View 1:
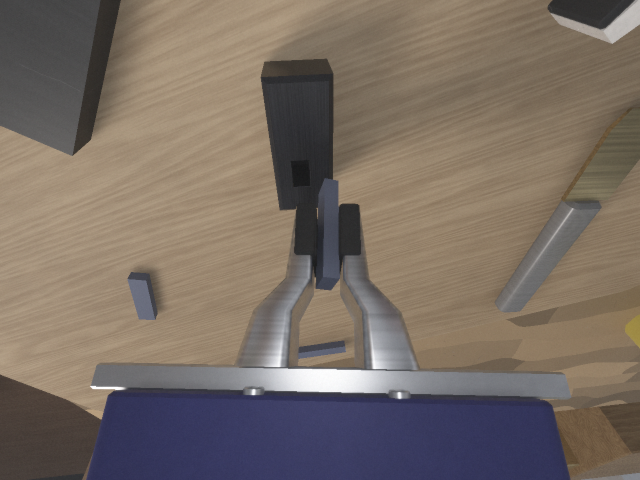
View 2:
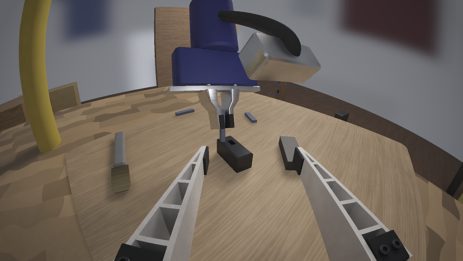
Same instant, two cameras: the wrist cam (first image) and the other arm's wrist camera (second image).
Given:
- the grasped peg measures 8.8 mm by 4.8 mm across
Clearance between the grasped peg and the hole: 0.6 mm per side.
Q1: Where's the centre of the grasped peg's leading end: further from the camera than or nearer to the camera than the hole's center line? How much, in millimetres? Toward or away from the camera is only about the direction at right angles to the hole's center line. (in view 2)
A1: 0 mm
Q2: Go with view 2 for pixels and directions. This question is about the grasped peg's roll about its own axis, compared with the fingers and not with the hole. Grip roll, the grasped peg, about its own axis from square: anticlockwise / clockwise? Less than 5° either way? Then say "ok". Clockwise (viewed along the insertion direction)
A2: clockwise
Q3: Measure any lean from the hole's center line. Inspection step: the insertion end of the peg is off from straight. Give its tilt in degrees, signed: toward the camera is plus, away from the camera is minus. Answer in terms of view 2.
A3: 16°
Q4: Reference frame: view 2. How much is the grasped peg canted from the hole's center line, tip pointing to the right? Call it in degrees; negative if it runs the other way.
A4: 3
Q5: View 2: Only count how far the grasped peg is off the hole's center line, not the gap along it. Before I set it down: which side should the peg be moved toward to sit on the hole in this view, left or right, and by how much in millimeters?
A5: Right, 11 millimeters
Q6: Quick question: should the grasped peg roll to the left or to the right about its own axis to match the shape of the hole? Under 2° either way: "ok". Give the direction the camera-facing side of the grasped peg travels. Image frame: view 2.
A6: right
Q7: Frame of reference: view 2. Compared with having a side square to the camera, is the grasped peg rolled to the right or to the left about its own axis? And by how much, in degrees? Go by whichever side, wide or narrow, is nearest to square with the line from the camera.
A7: Can't tell exactly from this view: probably between 3° right and 63° right. A closer look or another angle would help.
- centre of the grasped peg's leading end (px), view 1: [328, 187]
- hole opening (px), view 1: [301, 174]
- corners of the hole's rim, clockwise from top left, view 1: [291, 161], [309, 160], [310, 186], [293, 187]
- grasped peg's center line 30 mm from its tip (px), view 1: [327, 263]
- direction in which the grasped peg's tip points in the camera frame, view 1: [0.02, -0.85, 0.53]
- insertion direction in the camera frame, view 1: [-0.08, -0.67, 0.74]
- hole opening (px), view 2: [231, 142]
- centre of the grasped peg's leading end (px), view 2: [222, 141]
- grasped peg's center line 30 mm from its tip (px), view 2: [222, 115]
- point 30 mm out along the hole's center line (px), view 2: [232, 119]
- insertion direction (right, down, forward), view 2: [-0.04, 0.89, 0.46]
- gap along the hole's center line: 1 mm
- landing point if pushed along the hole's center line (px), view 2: [222, 142]
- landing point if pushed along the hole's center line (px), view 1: [327, 185]
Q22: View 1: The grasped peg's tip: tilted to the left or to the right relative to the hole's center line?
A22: right
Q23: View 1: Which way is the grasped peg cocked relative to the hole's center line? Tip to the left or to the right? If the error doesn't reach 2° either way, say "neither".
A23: right
